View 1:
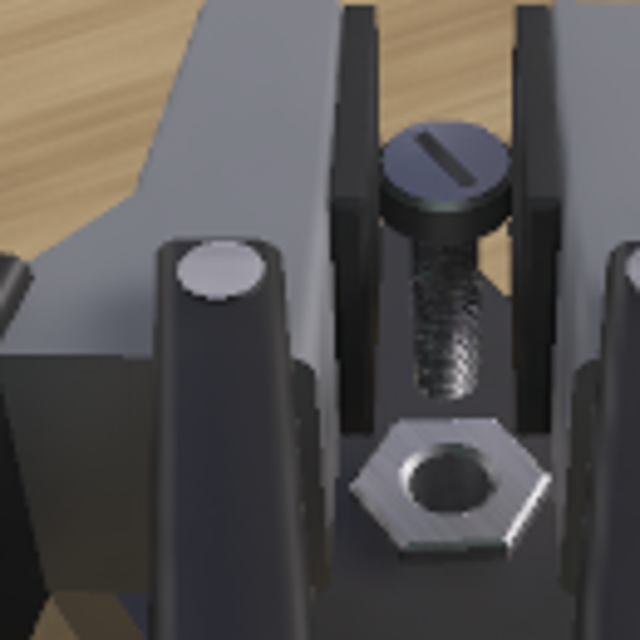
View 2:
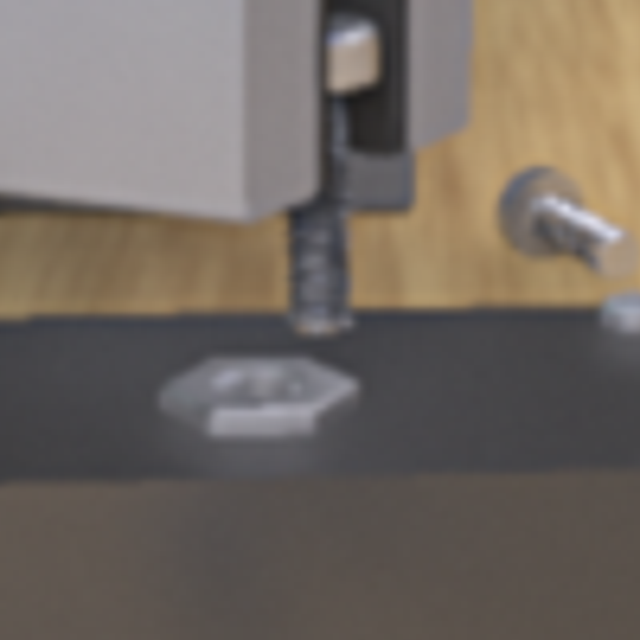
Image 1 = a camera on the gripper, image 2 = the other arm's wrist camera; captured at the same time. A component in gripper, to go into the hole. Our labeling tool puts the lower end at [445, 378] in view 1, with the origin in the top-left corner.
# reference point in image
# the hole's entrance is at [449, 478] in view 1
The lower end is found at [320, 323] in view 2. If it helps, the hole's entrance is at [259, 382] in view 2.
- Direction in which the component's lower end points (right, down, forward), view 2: [0.05, 0.87, 0.48]

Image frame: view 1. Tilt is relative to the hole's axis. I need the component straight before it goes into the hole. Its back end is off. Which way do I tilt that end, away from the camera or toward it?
Away from the camera.

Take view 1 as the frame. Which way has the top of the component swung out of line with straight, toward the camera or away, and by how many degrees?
Toward the camera, 3°

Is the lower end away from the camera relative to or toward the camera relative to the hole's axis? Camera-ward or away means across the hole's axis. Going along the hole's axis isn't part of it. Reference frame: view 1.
Away

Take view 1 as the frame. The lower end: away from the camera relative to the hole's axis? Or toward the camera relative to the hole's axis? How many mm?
Away, 5.3 mm
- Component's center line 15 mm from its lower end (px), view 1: [445, 230]
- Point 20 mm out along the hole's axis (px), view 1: [450, 277]
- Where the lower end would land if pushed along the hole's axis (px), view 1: [445, 428]

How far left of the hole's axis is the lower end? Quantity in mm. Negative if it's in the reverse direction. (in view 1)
0.3

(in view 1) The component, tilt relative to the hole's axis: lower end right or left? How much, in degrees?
0°
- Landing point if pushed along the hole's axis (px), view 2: [321, 392]
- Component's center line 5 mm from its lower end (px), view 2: [318, 256]
